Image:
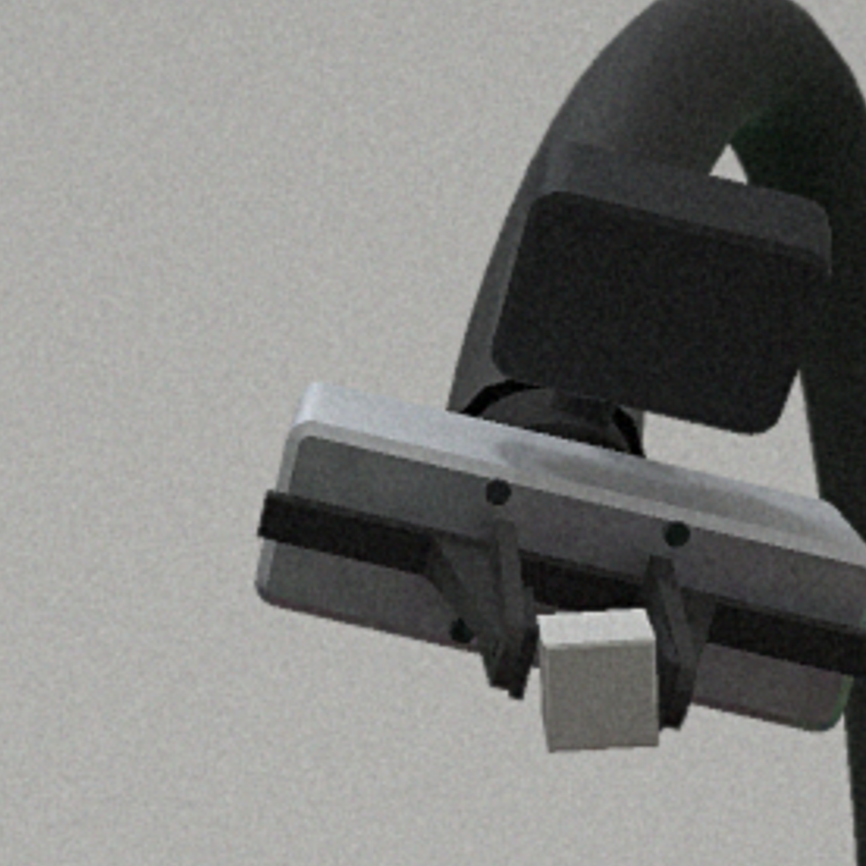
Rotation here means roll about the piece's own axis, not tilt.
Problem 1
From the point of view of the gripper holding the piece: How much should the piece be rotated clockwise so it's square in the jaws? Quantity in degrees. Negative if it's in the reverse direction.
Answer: -17
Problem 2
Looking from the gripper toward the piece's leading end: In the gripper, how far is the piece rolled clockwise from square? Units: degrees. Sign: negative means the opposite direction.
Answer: +17
